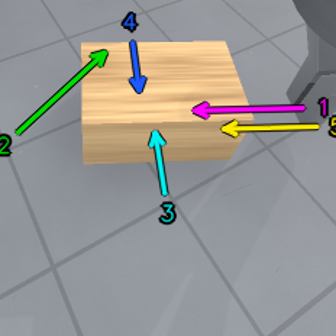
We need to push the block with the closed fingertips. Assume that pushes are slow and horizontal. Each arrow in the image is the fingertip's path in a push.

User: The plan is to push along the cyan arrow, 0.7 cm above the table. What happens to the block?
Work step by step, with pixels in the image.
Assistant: The push goes from (164, 193) to (155, 133).
In the image, it goes mostly up.
The center of mass is at (155, 101). Projected to the push's height, it's at (153, 113).
The push's line passes through the center of mass.
Pushing up, through the center of mass, slides it with almost no turn.
Answer: It slides along with almost no turn.
